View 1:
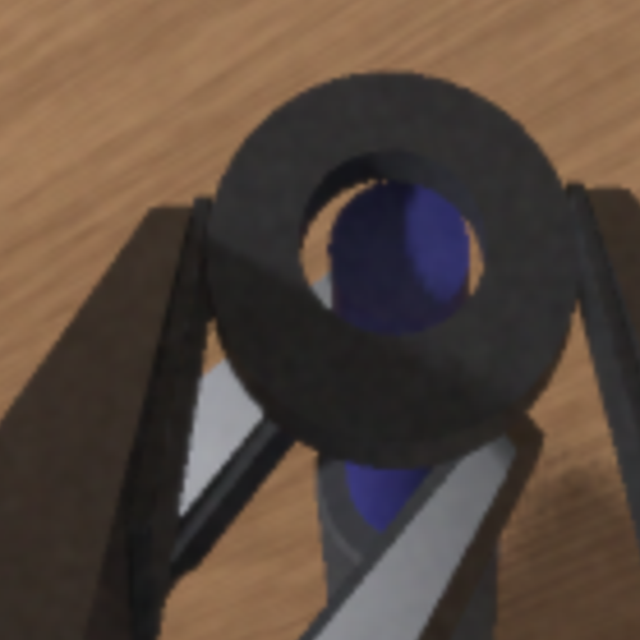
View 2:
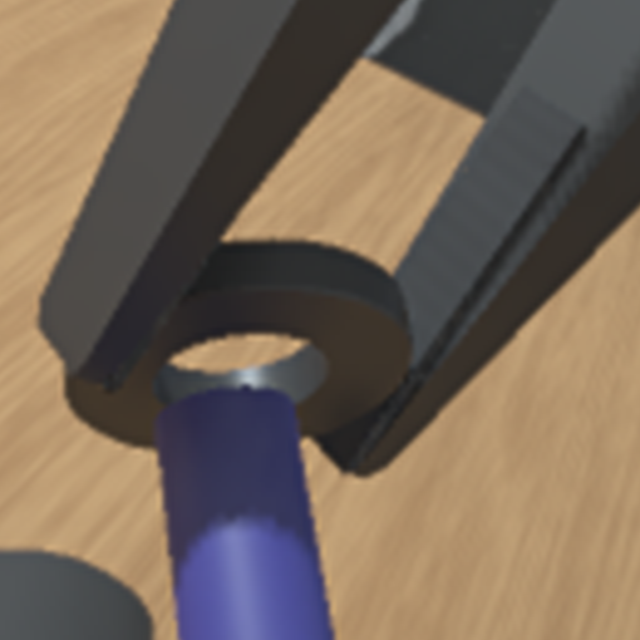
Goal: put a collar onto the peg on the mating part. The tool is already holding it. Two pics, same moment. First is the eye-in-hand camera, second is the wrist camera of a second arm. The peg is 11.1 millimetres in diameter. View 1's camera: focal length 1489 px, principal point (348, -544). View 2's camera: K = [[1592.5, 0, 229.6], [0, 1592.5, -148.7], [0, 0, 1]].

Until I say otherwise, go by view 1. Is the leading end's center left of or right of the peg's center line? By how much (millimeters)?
1 mm left
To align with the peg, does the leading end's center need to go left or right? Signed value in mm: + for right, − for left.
1
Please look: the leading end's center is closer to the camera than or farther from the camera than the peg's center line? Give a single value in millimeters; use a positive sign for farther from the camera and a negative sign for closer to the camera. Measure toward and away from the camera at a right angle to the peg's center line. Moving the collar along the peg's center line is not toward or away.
-3
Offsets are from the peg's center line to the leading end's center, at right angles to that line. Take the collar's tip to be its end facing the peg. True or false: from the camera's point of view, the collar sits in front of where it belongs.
True
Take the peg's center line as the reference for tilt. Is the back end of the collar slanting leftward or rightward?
It slants rightward.
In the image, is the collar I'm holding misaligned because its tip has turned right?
No
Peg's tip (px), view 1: (398, 247)
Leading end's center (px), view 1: (391, 267)
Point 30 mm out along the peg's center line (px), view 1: (389, 1)
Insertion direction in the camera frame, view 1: [0.04, 0.84, 0.55]
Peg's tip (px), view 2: (224, 416)
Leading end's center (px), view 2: (240, 378)
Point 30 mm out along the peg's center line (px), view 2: (178, 97)
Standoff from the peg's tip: 2 mm
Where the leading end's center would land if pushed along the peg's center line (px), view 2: (244, 402)
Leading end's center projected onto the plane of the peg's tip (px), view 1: (391, 281)
